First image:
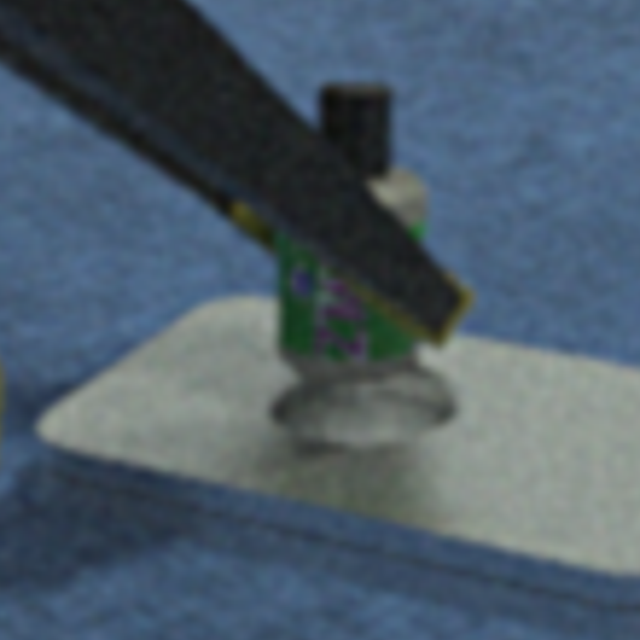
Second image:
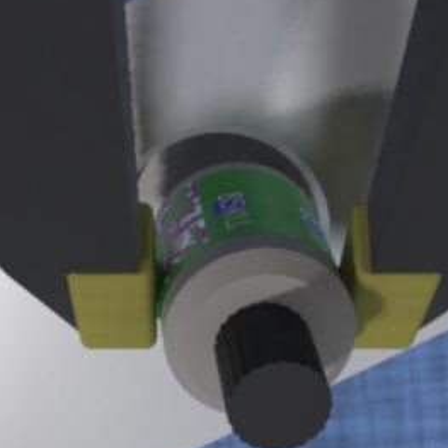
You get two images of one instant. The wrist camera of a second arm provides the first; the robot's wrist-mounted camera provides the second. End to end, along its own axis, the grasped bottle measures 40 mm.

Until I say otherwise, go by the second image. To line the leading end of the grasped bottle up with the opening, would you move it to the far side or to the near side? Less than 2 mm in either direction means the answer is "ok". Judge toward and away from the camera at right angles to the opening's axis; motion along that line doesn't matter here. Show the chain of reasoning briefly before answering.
The second image: leading end at [232, 233], opening at [219, 233]
The first image: leading end at [347, 367], opening at [363, 398]
Let g be the gap along the axis, d the offset away from the second image's camera, and s the offset to the right in the second image
s ≈ 1.7 mm
In the second image it looks 0.1 mm out along the axis: 0.32 g + 0.95 d - 0.02 s = 0.1
In the first image it looks 4.4 mm out along the axis: 0.9 g + 0.28 d + 0.33 s = 4.4
Solving: g = 4.7 mm, d = -1.4 mm
So: ok
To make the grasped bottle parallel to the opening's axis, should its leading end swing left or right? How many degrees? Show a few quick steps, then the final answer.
Leading end at [232, 233]
30 mm back along its center line: [265, 355]
If it were straight, that would be at [242, 327]
The difference has a component of 21.1 px right
At about 9.81 px/mm, that's 21.1 / 9.81 = 2.2 mm
Its rear end leans asin(2.2 / 30) = 4° that way, so its leading end points left
So: Right, 4°
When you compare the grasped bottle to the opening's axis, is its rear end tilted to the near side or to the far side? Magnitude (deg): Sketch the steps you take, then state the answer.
Leading end at [232, 233]
30 mm back along its center line: [265, 355]
If it were straight, that would be at [242, 327]
The difference has a component of 31.4 px to the far side
At about 8.98 px/mm, that's 31.4 / 8.98 = 3.5 mm
Its rear end leans asin(3.5 / 30) = 7° that way, so its leading end points to the near side
So: Far side, 7°
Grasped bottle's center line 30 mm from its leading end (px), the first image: [354, 158]
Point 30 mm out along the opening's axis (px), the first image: [361, 199]
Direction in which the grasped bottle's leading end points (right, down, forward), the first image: [-0.04, 0.95, 0.31]
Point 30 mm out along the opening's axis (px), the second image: [225, 324]
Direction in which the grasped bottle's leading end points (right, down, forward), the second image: [-0.08, -0.47, 0.88]
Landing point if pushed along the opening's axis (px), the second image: [231, 221]
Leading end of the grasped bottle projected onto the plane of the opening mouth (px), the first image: [348, 398]
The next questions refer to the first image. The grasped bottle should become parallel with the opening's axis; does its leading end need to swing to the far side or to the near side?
Far side
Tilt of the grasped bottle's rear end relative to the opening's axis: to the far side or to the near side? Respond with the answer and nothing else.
Far side
